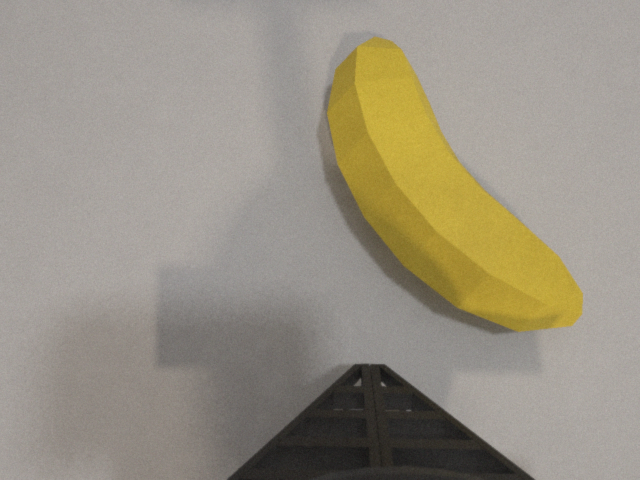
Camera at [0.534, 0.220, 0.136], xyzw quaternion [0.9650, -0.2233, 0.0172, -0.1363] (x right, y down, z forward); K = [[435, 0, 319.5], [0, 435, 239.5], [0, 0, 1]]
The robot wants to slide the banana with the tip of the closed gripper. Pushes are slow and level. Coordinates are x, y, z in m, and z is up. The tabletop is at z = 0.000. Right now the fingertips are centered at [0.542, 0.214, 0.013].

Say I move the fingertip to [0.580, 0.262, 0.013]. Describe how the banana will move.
It slides, and turns clockwise by about 5° (seen from above).

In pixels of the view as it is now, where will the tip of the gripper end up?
[405, 164]

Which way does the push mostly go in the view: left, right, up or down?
up

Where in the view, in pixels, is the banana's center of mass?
[426, 182]

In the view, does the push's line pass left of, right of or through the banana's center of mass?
Left of it

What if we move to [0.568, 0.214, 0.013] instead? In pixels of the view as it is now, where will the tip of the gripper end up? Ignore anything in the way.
[455, 326]
